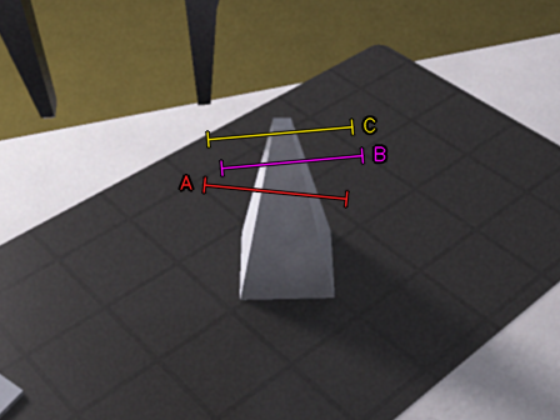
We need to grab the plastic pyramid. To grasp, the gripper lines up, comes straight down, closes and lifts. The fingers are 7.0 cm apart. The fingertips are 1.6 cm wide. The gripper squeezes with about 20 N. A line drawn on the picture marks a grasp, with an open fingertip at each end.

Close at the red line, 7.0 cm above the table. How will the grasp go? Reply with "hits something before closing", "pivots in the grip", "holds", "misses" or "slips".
slips
